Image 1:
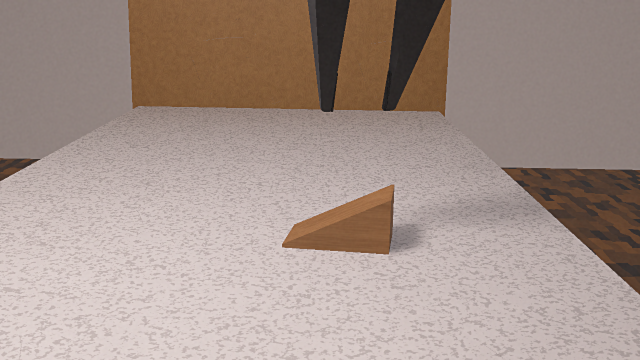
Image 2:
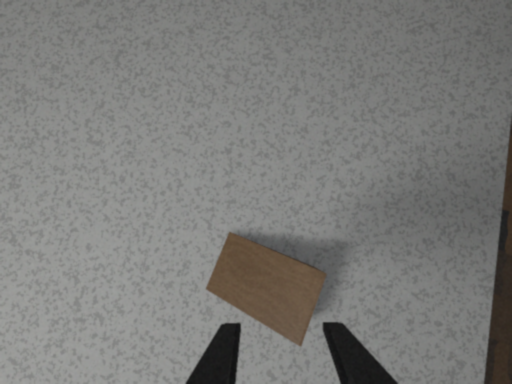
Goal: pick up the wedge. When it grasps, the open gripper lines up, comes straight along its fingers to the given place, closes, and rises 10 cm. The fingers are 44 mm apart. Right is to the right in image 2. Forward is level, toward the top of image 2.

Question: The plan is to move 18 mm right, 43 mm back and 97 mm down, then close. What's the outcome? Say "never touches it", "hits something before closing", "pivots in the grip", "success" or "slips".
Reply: never touches it

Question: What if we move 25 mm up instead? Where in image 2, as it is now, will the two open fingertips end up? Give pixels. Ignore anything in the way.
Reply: (236, 345) and (335, 344)

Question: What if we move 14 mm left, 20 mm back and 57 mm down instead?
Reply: (227, 328) and (287, 328)

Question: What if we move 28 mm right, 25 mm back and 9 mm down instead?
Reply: (291, 368) and (370, 368)
